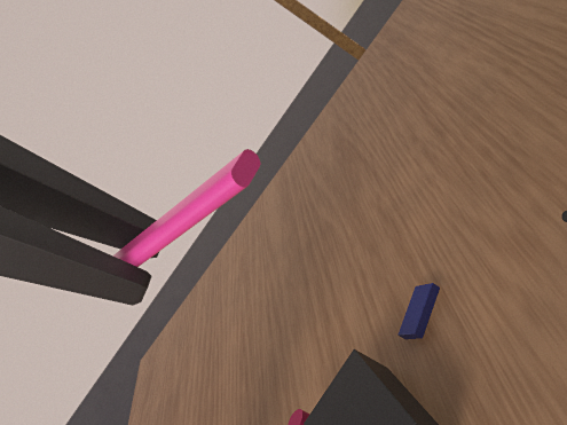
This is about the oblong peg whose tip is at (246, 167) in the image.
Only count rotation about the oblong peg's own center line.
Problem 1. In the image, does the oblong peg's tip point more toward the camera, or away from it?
toward
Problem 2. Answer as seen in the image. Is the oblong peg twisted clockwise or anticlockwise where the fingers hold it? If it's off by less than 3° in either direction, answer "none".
clockwise
